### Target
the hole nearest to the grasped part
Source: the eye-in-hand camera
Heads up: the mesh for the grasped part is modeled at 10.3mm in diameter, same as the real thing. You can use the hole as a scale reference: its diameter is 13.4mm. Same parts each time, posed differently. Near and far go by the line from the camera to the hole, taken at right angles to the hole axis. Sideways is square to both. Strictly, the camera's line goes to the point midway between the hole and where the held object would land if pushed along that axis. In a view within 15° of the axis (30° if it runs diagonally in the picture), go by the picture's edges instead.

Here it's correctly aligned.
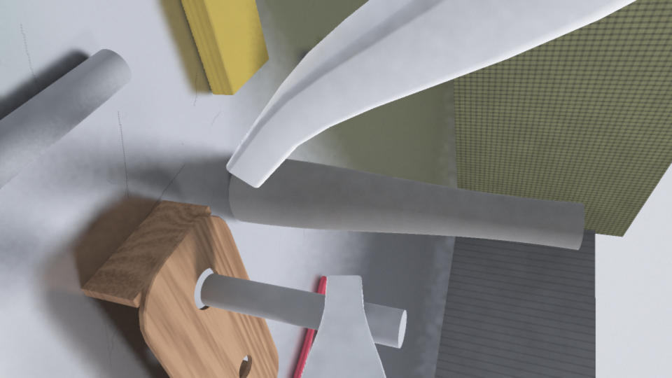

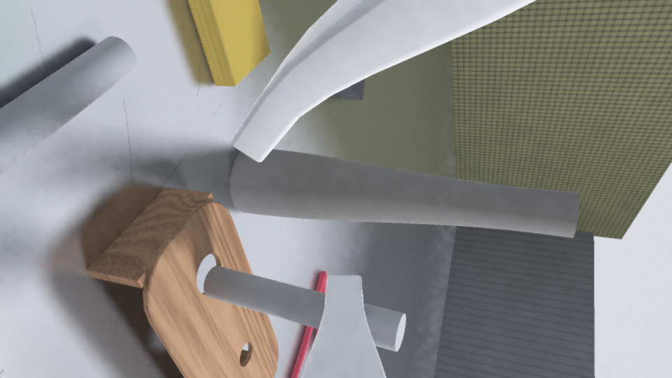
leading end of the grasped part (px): [213, 281]
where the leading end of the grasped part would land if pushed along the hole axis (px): [207, 280]

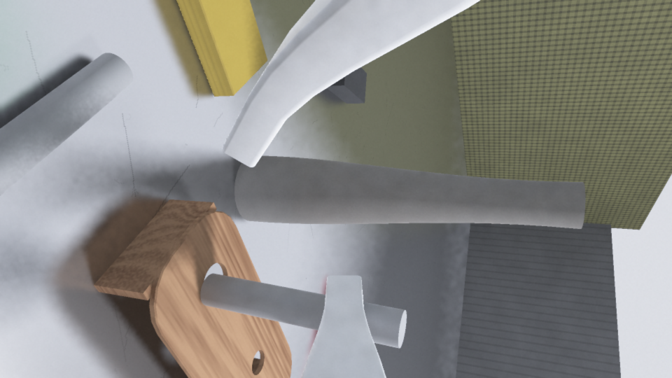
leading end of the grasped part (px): [210, 289]
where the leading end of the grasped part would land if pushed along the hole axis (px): [208, 289]

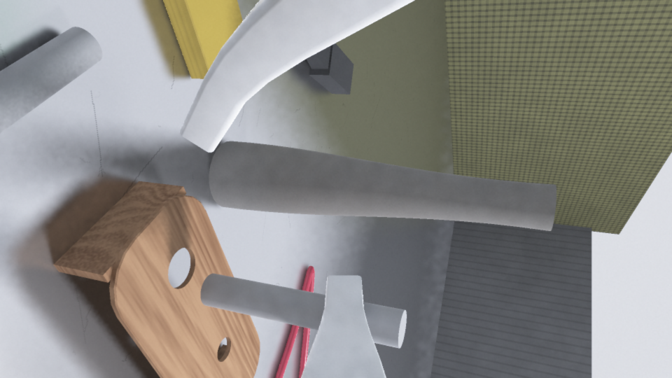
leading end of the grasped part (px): [210, 289]
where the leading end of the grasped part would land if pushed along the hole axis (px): [183, 283]

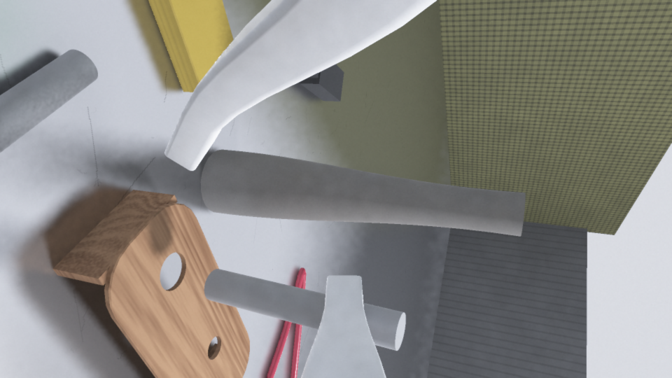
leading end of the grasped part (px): [214, 284]
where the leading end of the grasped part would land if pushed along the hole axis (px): [166, 274]

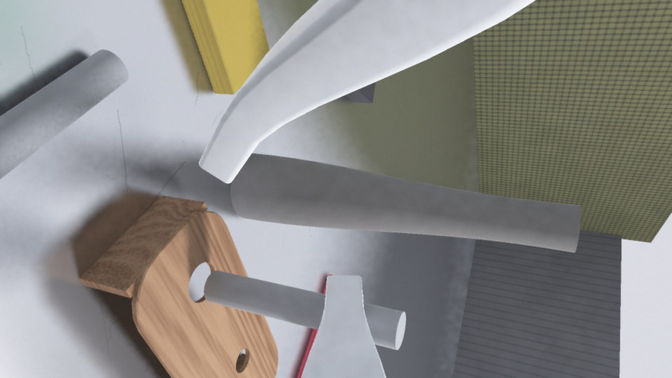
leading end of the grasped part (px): [214, 286]
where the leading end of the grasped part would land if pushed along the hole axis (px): [201, 283]

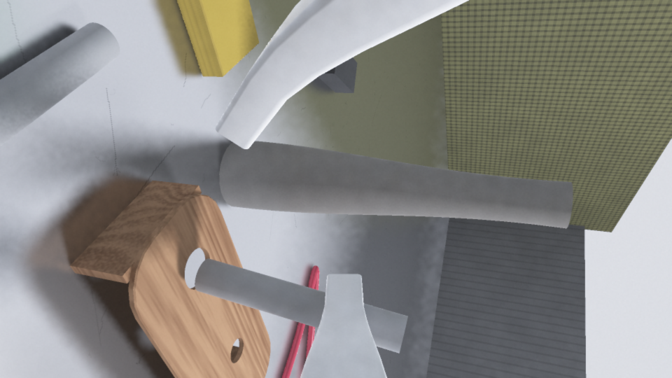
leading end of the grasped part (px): [203, 274]
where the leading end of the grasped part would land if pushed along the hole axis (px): [189, 272]

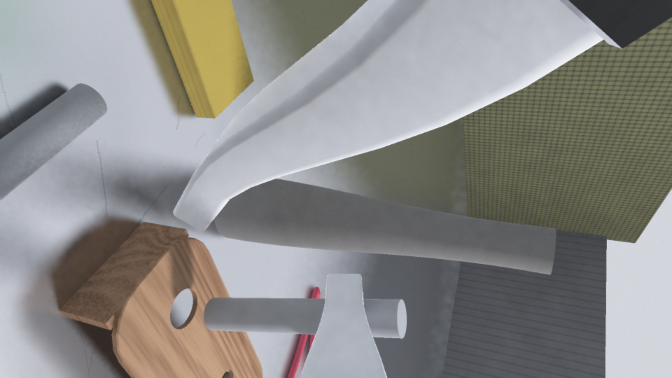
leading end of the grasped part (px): [213, 313]
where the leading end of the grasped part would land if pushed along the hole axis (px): [185, 306]
